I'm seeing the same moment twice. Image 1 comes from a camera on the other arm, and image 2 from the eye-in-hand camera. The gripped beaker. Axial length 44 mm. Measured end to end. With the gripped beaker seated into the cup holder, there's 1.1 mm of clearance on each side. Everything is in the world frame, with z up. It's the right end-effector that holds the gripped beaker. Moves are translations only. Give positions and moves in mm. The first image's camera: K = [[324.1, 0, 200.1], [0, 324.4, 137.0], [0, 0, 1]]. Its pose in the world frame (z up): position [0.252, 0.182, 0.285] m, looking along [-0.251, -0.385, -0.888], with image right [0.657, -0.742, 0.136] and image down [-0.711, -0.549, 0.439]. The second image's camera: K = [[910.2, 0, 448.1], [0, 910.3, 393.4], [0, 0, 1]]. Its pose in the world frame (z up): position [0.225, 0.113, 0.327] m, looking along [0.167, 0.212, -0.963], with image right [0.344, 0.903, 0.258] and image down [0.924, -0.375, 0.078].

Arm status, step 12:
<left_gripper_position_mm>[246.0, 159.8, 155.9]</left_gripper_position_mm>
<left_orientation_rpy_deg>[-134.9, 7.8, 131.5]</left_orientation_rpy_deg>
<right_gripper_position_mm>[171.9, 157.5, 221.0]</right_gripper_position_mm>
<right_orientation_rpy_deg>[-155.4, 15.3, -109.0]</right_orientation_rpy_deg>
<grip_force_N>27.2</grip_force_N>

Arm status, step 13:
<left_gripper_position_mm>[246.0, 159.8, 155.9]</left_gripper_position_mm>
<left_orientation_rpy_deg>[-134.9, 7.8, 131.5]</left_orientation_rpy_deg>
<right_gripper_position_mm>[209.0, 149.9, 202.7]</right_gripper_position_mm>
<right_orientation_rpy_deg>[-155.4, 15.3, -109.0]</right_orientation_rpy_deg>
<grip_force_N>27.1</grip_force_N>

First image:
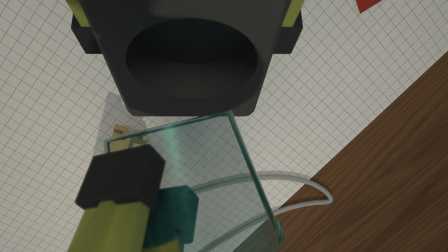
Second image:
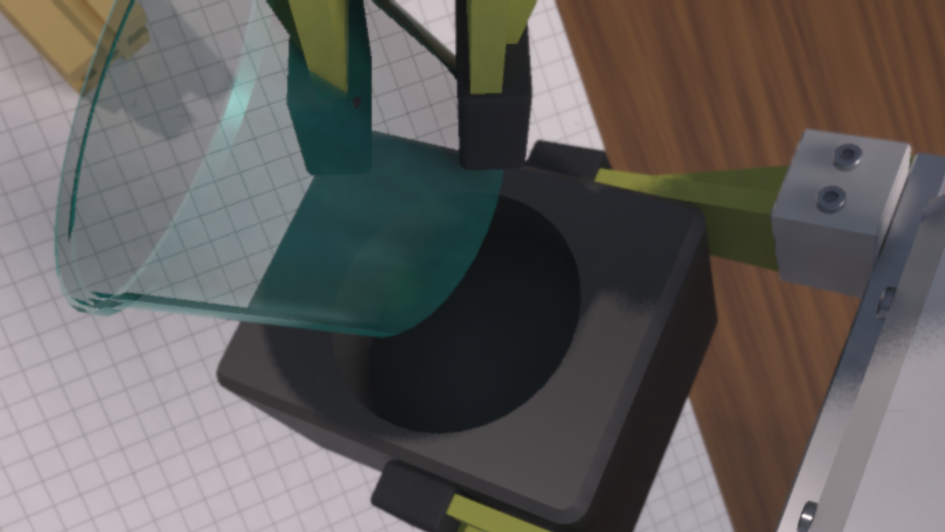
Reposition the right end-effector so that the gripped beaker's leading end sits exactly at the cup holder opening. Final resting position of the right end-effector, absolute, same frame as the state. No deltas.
[228.3, 153.8, 190.4]
